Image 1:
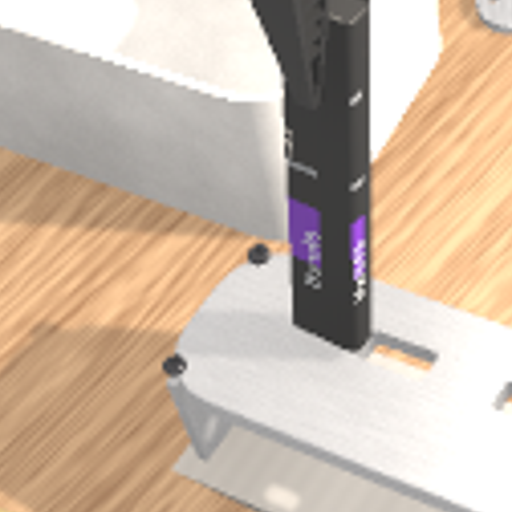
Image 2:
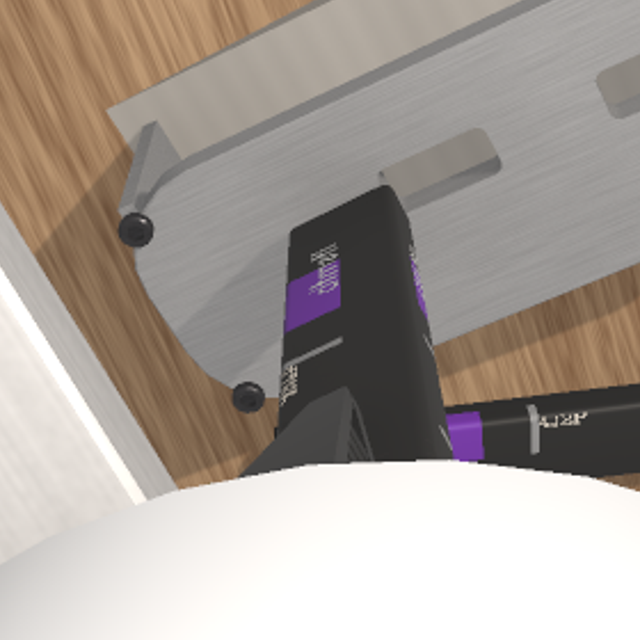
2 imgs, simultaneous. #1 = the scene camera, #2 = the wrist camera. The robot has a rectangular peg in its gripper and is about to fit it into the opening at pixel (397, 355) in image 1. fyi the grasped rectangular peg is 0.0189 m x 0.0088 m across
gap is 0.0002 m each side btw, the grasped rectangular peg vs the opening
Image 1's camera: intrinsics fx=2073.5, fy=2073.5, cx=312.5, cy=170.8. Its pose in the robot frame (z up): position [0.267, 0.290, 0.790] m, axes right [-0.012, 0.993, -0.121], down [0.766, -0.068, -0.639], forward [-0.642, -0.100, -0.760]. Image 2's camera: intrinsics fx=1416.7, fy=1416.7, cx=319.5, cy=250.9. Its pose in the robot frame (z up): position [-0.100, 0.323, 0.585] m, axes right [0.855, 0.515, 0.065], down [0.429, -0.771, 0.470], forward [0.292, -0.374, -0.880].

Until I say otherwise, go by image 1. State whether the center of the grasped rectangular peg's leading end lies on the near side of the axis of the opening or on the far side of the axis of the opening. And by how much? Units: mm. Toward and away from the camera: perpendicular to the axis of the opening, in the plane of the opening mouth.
11 mm to the far side
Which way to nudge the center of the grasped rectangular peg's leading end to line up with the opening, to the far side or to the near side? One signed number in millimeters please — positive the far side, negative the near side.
-11
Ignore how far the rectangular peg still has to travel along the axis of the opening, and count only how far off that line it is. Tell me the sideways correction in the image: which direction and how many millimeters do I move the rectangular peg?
Right, 13 mm
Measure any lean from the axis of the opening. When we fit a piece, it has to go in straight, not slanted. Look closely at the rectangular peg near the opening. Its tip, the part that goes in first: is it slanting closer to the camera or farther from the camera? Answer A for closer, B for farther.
A
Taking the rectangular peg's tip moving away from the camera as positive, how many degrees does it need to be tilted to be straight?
2°
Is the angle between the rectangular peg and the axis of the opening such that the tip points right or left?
Left
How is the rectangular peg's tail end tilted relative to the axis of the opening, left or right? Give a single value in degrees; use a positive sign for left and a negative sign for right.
-11
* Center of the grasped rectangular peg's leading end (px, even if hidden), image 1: (332, 329)
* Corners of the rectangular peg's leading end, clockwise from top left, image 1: (311, 305), (372, 333), (355, 354), (293, 325)
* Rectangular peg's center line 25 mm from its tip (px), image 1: (330, 257)
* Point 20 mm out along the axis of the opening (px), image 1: (382, 303)
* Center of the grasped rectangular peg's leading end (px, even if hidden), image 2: (349, 228)
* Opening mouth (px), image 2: (439, 171)
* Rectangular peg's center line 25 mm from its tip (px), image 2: (352, 283)
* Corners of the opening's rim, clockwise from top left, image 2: (373, 172), (482, 124), (505, 169), (398, 216)
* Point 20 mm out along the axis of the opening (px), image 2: (445, 232)
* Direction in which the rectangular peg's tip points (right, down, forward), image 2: [0.00, -0.34, 0.94]
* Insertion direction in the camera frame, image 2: [0.03, -0.51, 0.86]
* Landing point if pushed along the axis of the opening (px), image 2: (349, 219)
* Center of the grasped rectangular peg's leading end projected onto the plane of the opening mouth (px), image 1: (335, 337)
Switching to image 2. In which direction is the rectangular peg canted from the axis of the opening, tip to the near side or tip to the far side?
Far side
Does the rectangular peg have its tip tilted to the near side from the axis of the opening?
No
